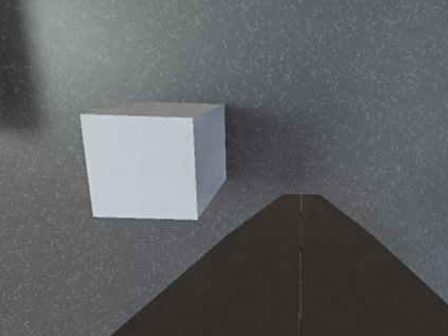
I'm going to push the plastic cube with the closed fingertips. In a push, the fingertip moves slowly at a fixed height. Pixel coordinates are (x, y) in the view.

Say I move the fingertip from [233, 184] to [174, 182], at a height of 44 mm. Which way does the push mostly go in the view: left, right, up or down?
left

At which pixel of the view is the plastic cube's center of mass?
[167, 153]

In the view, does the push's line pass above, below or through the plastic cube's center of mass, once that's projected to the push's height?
Below it

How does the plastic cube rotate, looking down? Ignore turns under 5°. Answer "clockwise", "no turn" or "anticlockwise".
clockwise
